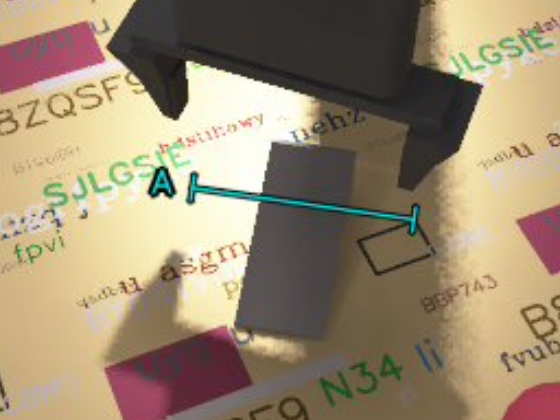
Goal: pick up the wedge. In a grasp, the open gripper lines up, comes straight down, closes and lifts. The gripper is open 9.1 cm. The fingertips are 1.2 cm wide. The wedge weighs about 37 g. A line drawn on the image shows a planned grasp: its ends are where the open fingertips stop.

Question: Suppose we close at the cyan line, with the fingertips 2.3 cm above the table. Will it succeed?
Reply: No.
